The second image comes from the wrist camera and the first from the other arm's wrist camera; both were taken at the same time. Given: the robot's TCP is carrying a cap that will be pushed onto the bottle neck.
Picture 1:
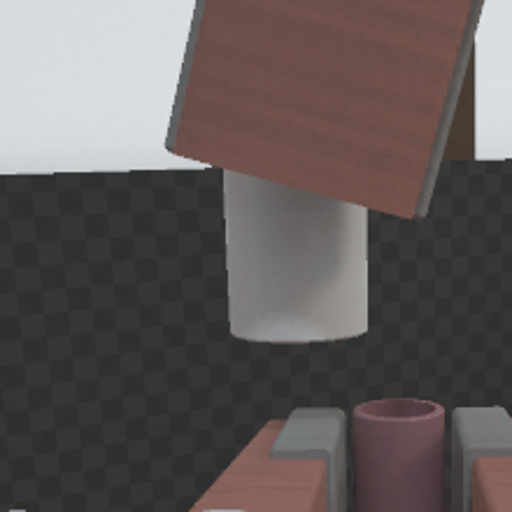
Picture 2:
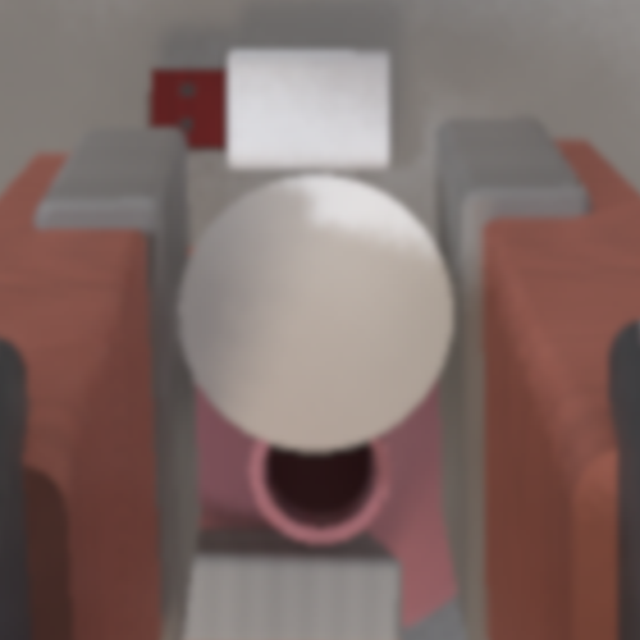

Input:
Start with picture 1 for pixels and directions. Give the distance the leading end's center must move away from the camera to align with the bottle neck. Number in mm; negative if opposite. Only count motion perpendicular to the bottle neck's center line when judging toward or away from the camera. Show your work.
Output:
Leading end at (299, 331), bottle neck at (398, 408)
Gap along the axis ≈ 9.3 mm
Pushed straight on, it lands at (302, 410)
Its miss has a component of 0.1 px toward the camera
Scale that way ≈ 2.0 px/mm
Offset = 0.1 / 2.0 = 0.0 mm
=> 0.0
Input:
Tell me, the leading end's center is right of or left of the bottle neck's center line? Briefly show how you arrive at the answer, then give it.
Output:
Leading end at (299, 331), bottle neck at (398, 408)
Gap along the axis ≈ 9.3 mm
Pushed straight on, it lands at (302, 410)
Its miss has a component of 96.4 px left
Scale that way ≈ 8.57 px/mm
Offset = 96.4 / 8.57 = 11.2 mm
=> Left
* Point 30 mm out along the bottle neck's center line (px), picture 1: (395, 144)
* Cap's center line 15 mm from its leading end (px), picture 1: (295, 198)
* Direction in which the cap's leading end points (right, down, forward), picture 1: [0.01, 0.97, 0.23]
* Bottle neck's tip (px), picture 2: (320, 471)
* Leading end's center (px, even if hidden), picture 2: (315, 320)
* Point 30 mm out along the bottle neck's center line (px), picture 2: (321, 498)
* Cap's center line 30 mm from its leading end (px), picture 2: (315, 312)
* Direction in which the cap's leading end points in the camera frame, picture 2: [0.02, 0.08, 1.00]
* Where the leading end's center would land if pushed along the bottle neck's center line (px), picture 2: (315, 322)
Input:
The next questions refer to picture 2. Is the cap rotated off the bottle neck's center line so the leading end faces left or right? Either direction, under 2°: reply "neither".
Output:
neither
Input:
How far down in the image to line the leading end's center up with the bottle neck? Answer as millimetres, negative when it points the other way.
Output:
11.2
